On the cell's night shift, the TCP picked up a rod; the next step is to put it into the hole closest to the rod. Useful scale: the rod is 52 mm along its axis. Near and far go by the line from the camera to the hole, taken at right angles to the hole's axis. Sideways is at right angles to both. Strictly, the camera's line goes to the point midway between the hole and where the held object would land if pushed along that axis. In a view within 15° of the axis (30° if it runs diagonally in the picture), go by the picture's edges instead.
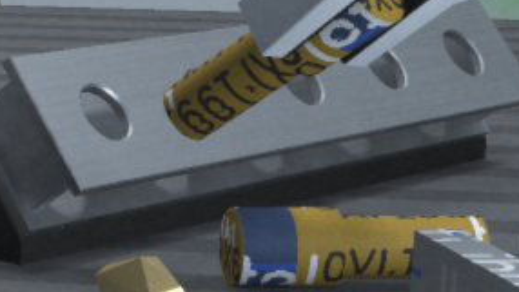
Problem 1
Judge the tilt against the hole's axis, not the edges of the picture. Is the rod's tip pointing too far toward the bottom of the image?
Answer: No
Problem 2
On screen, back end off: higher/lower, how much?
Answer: Lower, 3°
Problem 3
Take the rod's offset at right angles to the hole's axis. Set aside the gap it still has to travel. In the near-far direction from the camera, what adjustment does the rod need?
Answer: Move it farther from the camera.
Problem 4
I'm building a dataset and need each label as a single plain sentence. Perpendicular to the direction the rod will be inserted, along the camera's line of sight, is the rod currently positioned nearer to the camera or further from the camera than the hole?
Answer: It is positioned nearer to the camera.
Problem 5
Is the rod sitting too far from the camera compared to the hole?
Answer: No
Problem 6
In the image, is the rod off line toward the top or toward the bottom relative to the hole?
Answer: Toward the bottom
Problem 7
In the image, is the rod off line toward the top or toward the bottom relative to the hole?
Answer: Toward the bottom
